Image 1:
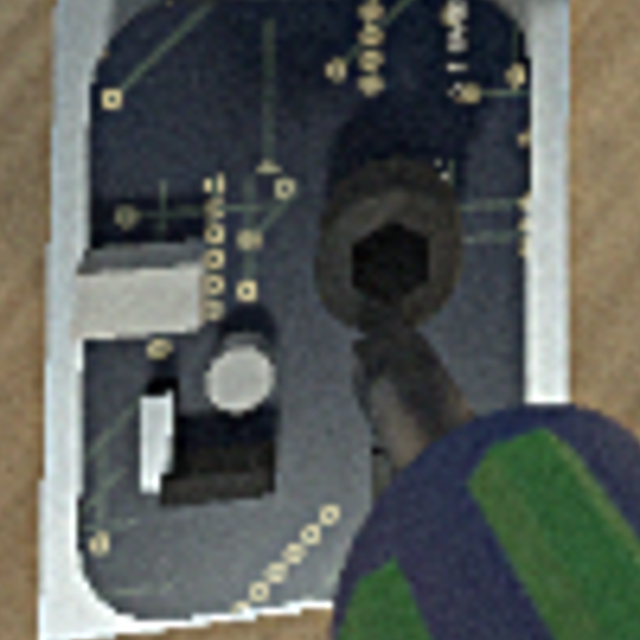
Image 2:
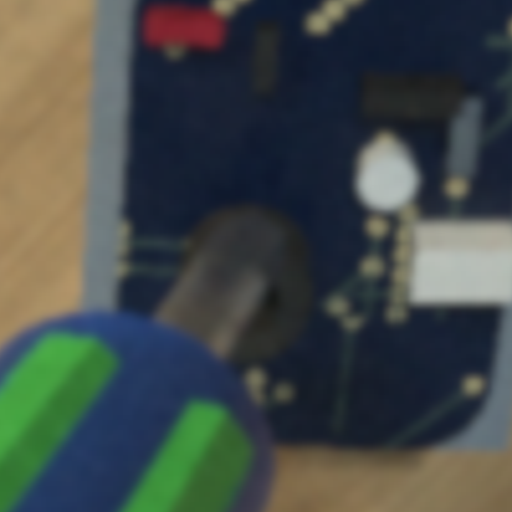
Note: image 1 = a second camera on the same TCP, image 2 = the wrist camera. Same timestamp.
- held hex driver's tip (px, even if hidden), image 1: (386, 356)
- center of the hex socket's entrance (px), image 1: (390, 262)
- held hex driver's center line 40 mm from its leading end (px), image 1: (507, 577)
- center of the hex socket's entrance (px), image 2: (243, 306)
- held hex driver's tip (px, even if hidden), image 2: (251, 243)
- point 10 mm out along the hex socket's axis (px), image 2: (239, 354)
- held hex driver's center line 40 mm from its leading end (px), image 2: (121, 445)
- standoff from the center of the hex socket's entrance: 1.6 mm
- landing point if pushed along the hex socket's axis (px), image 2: (251, 236)
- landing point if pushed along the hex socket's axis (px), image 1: (386, 349)
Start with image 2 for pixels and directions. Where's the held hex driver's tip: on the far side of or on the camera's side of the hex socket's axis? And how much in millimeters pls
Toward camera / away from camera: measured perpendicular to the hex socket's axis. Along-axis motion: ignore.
camera's side, 7.9 mm
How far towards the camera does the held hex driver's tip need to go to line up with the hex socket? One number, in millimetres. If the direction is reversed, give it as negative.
-7.9
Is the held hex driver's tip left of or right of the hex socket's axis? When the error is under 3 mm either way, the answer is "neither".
neither
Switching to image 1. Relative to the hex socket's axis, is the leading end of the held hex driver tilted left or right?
left
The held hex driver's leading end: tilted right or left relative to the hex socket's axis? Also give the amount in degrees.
left, 13°
